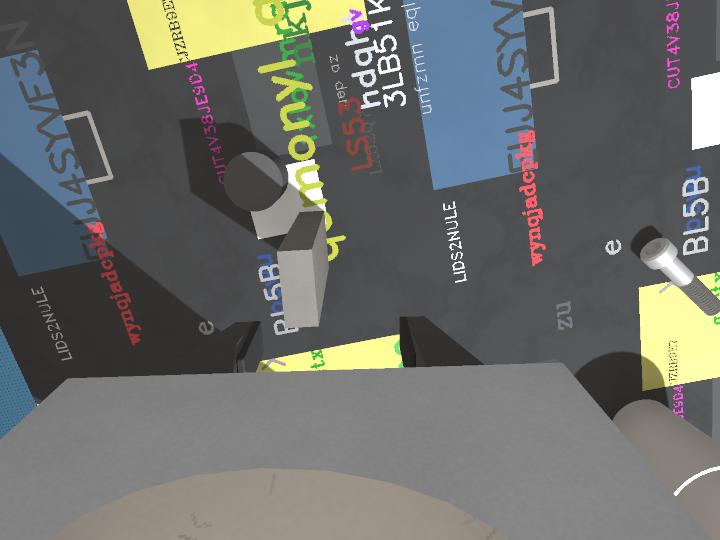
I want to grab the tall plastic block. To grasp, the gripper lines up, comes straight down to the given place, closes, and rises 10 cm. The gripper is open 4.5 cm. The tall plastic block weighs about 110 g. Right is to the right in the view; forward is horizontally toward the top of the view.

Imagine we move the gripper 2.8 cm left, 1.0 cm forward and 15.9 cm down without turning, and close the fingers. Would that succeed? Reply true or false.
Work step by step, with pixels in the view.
Open fingertips: (261, 215) and (333, 212)
Their height above the table: 8.9 cm
Way in: clear.
Between the pads: nothing. They close 0.9 cm to the side of it.
Answer: false

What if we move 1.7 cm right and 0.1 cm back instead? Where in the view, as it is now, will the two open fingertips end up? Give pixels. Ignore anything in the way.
(313, 337) and (449, 333)

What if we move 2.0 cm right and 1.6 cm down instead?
(325, 316) and (449, 312)

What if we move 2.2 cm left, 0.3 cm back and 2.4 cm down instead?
(216, 316) and (335, 312)
